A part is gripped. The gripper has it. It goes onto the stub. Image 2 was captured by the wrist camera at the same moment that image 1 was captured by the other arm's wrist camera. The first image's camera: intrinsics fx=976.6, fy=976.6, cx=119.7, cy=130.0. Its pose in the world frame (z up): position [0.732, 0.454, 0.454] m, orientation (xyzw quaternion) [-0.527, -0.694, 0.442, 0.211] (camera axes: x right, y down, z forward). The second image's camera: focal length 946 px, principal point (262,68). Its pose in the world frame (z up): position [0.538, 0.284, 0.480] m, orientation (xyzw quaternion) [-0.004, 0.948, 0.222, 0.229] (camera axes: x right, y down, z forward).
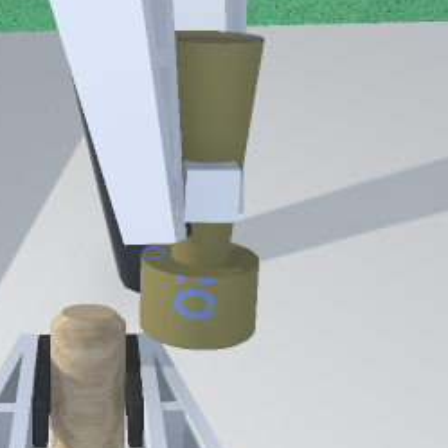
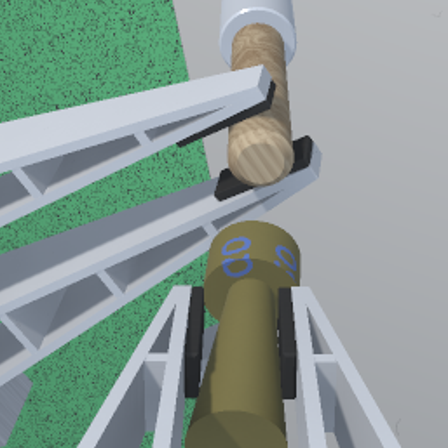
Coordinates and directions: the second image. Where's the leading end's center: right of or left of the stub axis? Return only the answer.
Left

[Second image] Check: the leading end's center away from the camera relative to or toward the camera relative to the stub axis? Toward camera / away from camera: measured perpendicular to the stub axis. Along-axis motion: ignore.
Away

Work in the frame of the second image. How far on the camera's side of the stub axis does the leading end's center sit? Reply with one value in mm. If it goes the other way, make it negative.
-21.9

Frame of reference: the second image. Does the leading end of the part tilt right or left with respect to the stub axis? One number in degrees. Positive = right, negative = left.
4

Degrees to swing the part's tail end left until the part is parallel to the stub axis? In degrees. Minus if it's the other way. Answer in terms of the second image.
-4

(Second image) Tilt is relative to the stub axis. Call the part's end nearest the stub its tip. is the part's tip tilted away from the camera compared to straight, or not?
no
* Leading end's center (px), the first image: (196,325)
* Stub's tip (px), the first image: (88,311)
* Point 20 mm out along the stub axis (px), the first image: (88,202)
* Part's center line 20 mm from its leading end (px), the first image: (201,211)
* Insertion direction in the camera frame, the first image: [0.00, 0.99, 0.12]
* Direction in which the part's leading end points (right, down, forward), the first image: [-0.02, 0.98, 0.21]
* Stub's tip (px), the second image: (260,163)
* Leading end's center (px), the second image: (254,256)
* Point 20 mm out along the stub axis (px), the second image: (262,219)
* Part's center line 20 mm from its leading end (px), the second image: (248,324)
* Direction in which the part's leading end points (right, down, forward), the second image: [0.06, -0.48, 0.88]
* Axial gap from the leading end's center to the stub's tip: 1.3 mm
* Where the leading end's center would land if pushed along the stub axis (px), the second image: (254,252)
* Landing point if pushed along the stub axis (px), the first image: (196,333)

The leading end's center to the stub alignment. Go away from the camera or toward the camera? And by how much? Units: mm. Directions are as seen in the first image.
11.2 mm away

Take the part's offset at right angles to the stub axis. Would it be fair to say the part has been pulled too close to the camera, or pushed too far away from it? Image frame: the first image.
pulled
